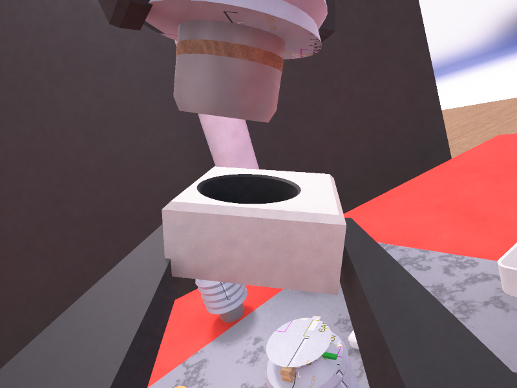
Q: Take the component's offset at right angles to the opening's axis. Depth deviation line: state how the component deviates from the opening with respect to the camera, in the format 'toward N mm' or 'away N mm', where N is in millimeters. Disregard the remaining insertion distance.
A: toward 5 mm
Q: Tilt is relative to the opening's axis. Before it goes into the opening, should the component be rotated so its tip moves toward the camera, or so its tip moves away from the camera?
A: It should be rotated so its tip moves away from the camera.
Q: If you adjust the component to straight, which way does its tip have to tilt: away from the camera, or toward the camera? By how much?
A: Away from the camera, 4.5 degrees
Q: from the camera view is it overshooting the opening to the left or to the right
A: to the left
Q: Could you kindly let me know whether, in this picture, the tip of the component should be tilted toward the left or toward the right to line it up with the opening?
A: The tip should be tilted toward the right.
